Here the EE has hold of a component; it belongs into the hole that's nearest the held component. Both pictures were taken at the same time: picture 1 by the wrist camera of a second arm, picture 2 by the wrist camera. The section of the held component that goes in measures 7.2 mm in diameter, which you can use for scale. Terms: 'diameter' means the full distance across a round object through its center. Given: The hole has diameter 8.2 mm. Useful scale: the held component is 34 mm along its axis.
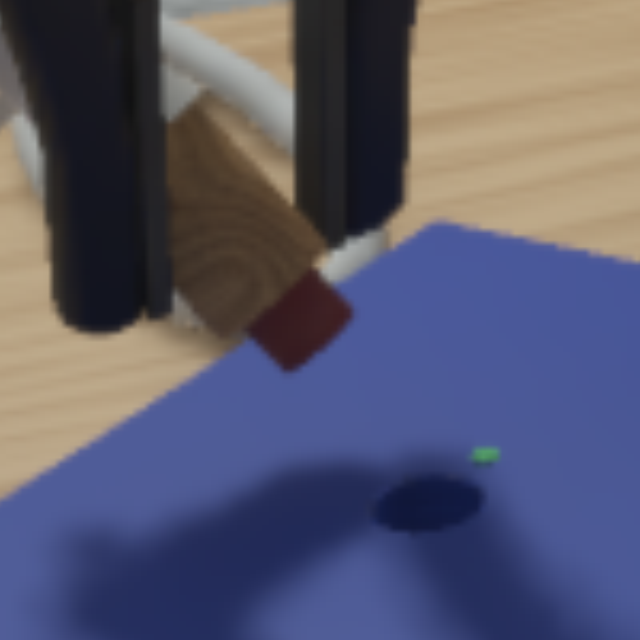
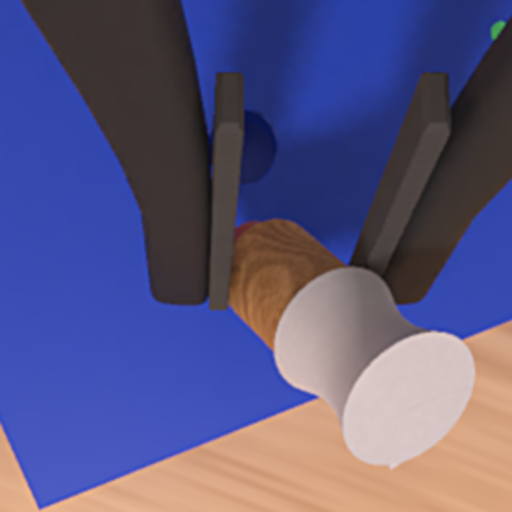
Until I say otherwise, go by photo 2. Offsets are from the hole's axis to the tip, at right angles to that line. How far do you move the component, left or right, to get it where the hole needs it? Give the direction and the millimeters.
1 mm left
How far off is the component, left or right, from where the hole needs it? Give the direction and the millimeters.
1 mm right
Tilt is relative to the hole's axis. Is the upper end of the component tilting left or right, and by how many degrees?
Right, 23 degrees
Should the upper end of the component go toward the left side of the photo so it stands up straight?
Yes
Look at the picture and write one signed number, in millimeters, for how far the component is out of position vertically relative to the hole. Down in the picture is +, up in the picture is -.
+13 mm
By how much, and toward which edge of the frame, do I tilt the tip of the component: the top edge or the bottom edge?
26° toward the bottom edge
